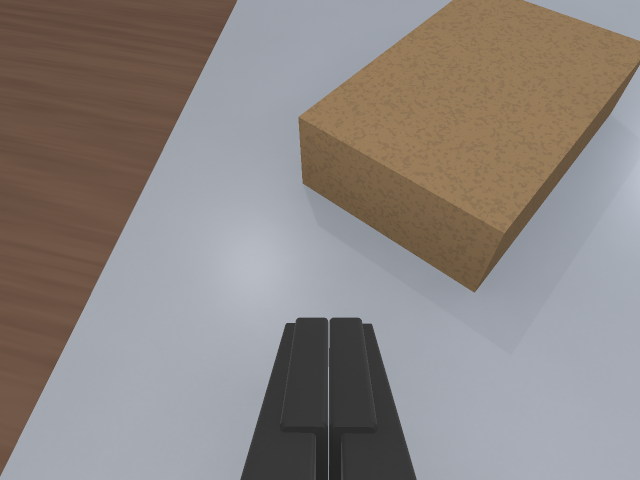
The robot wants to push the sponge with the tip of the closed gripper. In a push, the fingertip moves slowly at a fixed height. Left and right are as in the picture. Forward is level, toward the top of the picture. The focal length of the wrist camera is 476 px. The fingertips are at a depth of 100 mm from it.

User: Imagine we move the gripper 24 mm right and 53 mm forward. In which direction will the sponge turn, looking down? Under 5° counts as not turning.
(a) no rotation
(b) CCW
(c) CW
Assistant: a

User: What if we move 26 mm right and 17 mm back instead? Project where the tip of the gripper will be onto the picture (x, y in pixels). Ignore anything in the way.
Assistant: (465, 455)

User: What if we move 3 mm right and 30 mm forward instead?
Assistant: (340, 250)
